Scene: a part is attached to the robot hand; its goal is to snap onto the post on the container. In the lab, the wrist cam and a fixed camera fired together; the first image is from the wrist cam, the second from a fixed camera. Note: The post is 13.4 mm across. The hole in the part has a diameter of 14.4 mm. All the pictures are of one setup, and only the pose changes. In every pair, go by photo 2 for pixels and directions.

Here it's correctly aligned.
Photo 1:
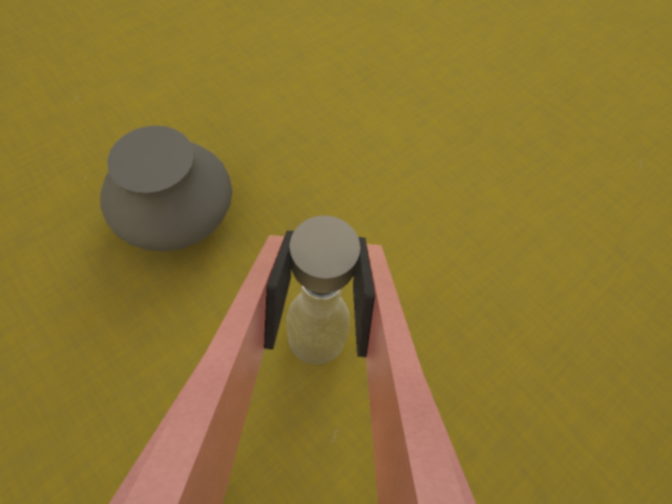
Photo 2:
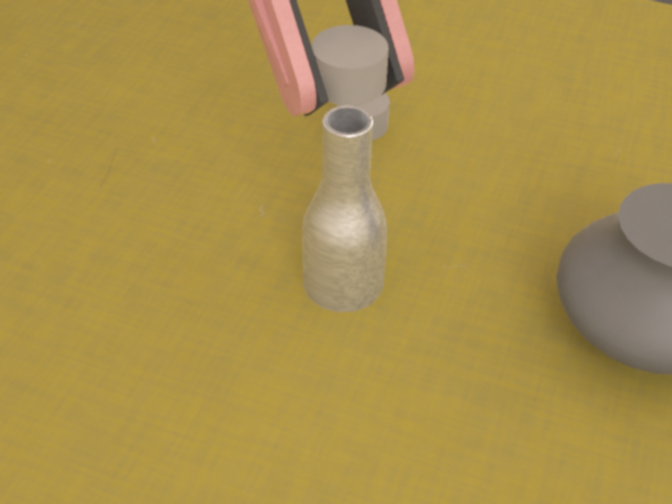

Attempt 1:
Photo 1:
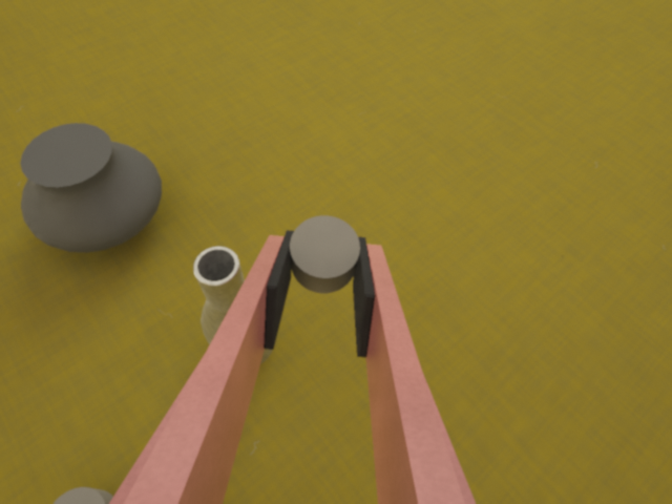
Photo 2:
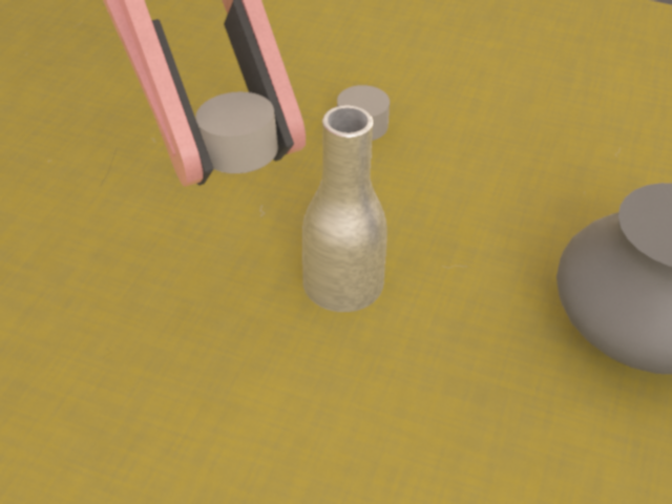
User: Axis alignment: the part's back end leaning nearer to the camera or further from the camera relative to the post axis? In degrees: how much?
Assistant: Further, 4°
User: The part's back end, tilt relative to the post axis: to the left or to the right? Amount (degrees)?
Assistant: Left, 3°
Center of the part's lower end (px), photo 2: [240, 151]
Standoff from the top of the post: 2.0 mm

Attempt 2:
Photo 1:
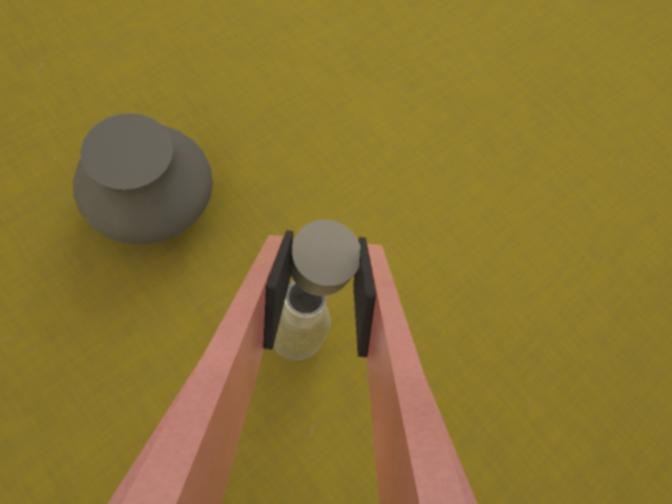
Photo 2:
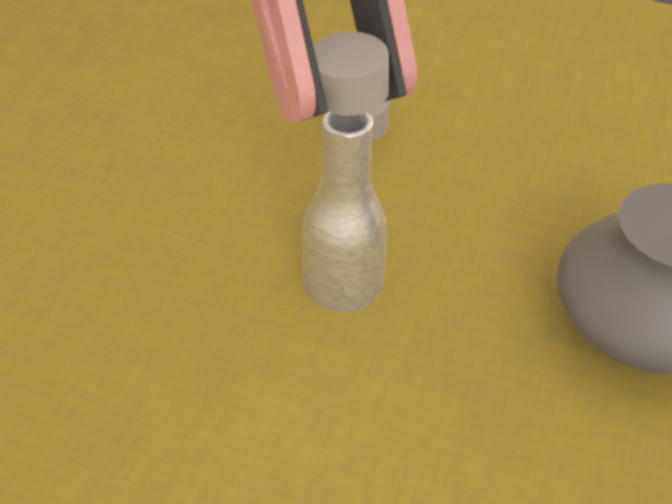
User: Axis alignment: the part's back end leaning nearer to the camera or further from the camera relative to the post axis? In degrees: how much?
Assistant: Nearer, 2°
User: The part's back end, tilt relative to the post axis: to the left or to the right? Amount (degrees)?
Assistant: Left, 3°
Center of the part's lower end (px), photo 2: [350, 92]
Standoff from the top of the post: 14.5 mm
